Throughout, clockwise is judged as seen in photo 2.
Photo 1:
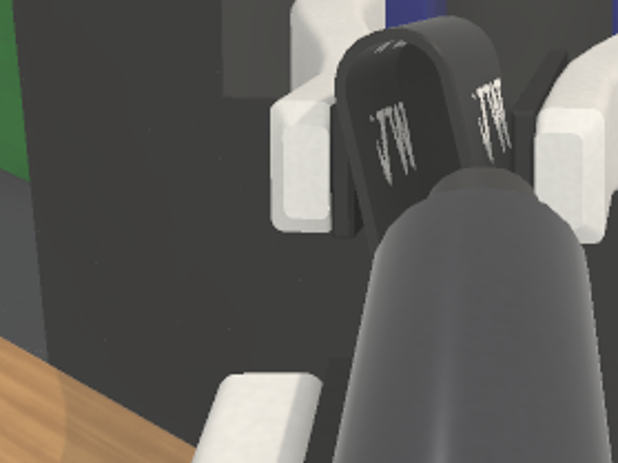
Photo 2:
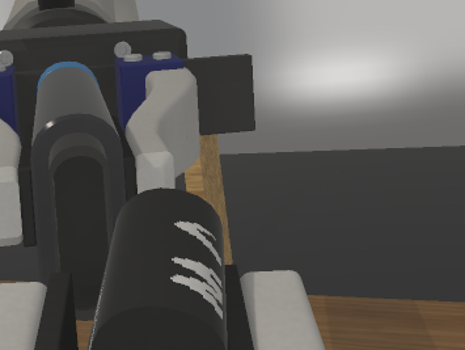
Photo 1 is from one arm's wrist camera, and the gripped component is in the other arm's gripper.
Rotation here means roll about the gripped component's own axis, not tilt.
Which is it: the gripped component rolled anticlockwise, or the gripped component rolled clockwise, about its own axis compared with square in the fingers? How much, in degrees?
Clockwise, 14°
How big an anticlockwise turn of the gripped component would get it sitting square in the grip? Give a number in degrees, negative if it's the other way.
14
